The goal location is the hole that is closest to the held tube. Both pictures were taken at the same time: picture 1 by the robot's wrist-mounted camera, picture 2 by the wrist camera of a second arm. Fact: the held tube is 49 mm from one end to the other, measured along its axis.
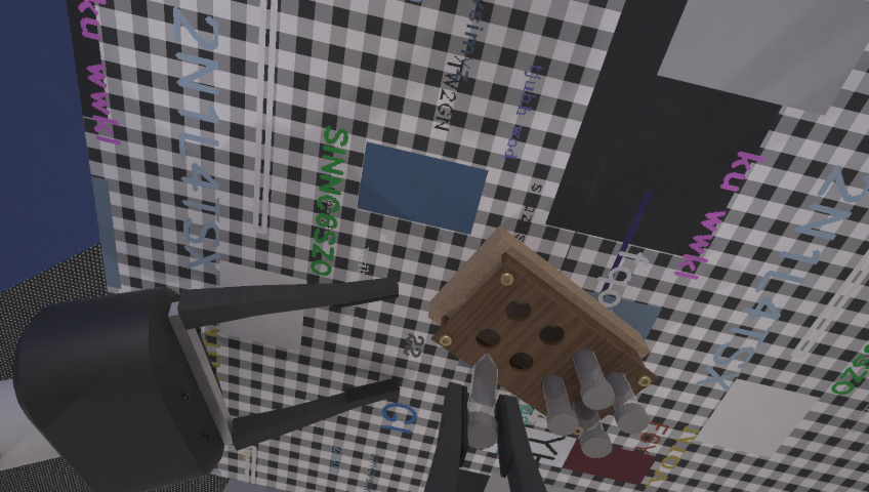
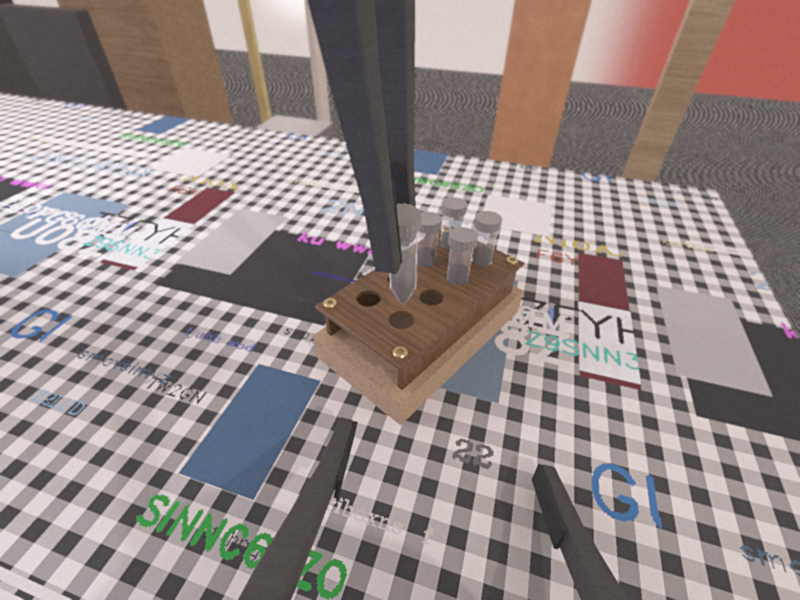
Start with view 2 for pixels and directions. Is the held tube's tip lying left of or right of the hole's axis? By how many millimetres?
0.6 mm right

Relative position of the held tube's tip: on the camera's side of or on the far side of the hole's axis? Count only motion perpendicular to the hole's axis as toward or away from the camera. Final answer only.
Camera's side

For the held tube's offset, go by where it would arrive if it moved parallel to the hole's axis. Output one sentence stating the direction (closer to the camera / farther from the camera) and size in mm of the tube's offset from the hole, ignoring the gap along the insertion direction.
The tube is 1.1 mm closer to the camera.

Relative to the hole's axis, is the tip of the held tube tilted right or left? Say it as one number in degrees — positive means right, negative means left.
1

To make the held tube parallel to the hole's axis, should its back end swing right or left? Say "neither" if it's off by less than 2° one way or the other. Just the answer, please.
neither

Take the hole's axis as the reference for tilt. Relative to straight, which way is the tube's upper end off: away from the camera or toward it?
Its upper end is off toward the camera.

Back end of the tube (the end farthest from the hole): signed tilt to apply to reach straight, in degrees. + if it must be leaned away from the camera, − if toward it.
5°
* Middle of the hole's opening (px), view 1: [488, 339]
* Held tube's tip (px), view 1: [486, 355]
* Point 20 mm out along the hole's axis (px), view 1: [489, 365]
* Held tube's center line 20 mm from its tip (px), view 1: [484, 383]
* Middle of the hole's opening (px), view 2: [401, 319]
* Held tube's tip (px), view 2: [403, 302]
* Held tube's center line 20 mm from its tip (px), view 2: [403, 270]
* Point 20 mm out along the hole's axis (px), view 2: [402, 288]
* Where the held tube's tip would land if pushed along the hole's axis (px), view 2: [402, 321]
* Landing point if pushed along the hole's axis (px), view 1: [486, 340]
